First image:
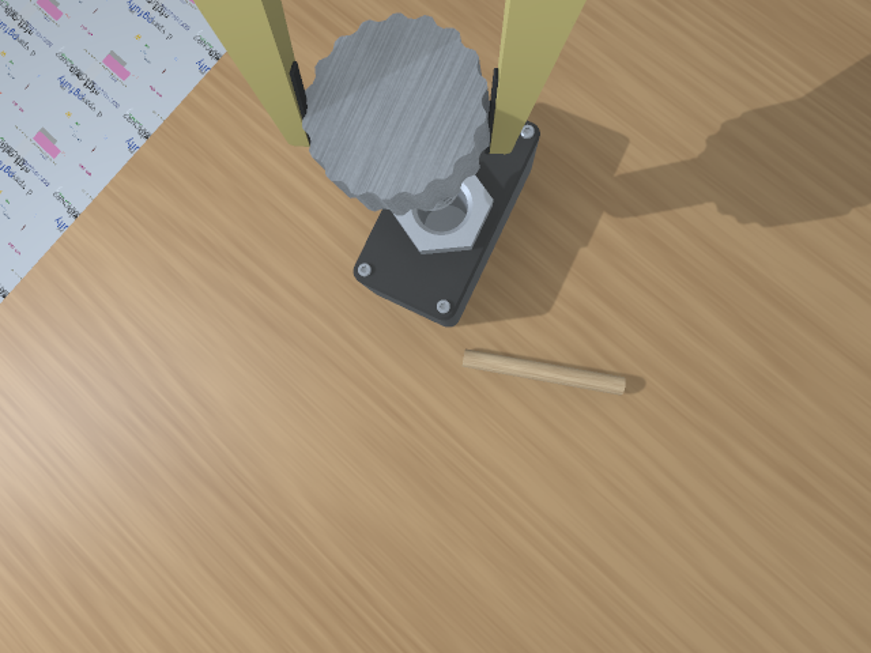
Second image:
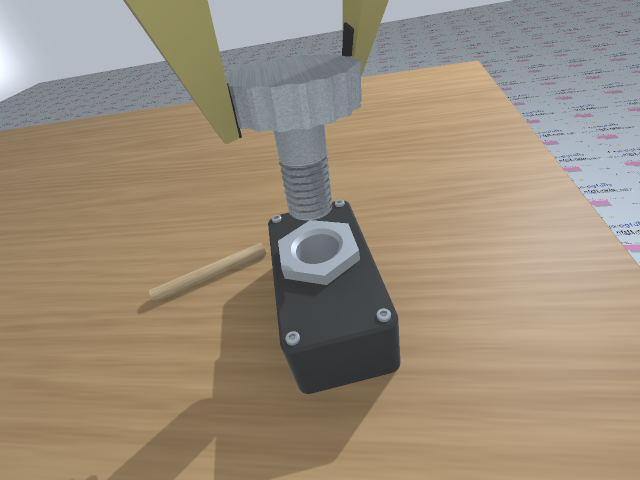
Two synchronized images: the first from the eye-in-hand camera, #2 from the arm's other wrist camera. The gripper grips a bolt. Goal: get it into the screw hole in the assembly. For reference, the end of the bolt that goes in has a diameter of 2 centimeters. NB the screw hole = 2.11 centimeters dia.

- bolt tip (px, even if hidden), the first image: [433, 185]
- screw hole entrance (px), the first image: [441, 205]
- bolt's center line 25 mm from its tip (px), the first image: [419, 157]
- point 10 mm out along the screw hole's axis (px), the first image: [439, 196]
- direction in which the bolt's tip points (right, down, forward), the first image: [0.18, 0.07, 0.98]
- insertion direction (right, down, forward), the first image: [0.09, 0.09, 0.99]
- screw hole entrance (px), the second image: [316, 245]
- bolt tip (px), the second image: [310, 208]
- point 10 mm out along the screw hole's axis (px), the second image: [312, 229]
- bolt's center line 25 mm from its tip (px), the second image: [302, 155]
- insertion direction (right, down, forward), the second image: [0.17, 0.75, 0.64]
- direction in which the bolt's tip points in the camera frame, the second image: [0.11, 0.80, 0.59]
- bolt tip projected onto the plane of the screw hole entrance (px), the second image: [318, 244]
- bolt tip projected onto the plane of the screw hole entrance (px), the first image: [438, 205]
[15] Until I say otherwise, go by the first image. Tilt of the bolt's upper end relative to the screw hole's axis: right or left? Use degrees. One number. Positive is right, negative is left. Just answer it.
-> -6
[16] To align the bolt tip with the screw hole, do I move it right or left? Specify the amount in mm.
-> 1 mm right
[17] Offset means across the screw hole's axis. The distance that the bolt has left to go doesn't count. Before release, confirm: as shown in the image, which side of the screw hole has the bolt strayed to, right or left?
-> Left
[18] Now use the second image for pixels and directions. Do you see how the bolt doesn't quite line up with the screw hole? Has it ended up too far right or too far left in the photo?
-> It's ended up too far right.
